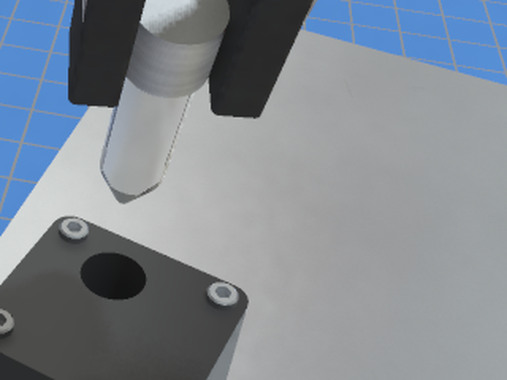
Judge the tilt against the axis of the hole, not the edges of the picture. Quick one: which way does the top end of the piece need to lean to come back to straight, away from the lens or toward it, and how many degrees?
Away from the lens, 17.8°
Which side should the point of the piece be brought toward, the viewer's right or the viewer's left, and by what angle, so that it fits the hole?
The viewer's right, 3.9°
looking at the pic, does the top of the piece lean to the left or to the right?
right
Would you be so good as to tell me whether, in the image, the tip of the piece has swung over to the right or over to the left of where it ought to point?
It has swung 3.9° over to the left.
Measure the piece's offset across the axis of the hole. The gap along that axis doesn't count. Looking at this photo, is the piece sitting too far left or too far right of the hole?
It's sitting too far left.
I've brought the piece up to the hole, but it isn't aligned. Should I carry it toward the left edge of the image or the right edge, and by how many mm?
The right edge, 0.8 mm
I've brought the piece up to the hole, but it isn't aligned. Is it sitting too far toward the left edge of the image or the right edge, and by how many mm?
The left edge, 0.8 mm
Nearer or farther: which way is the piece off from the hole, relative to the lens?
Nearer
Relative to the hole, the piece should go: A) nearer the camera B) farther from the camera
B
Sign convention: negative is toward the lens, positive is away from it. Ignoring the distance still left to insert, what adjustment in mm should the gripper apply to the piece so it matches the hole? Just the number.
8.0
